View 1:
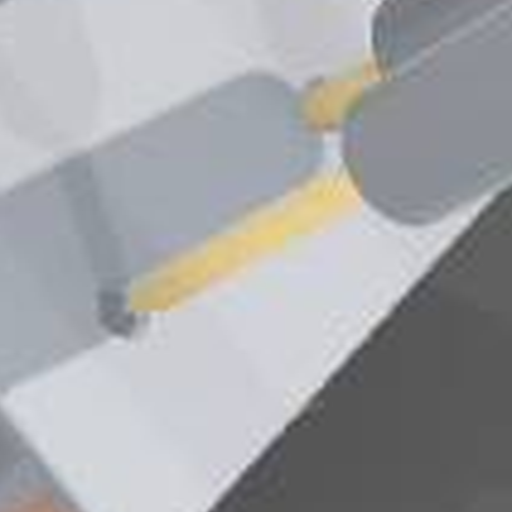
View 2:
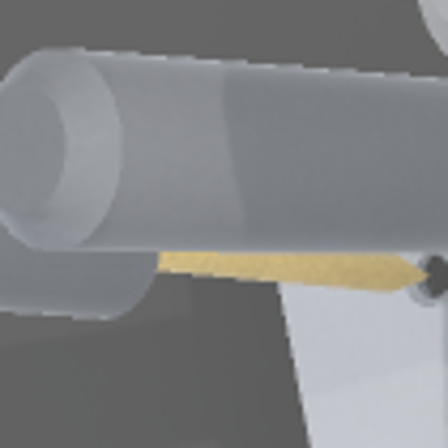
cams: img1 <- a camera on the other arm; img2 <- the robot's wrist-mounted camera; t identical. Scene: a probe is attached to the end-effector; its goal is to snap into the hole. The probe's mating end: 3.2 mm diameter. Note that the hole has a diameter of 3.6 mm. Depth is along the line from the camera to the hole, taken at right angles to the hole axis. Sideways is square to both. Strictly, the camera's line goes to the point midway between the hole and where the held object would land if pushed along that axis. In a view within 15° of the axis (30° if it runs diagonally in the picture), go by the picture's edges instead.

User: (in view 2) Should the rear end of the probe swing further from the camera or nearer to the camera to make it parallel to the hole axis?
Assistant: further

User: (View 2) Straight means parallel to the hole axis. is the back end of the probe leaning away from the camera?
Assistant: no
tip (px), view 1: (124, 309)
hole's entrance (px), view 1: (122, 310)
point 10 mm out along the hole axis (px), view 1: (201, 271)
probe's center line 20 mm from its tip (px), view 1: (269, 228)
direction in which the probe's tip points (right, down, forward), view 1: [-0.52, 0.30, 0.80]
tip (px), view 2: (425, 276)
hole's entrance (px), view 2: (427, 276)
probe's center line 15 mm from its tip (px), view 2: (305, 263)
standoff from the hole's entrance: 0 mm
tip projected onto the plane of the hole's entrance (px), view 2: (427, 276)
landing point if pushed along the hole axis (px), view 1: (123, 310)
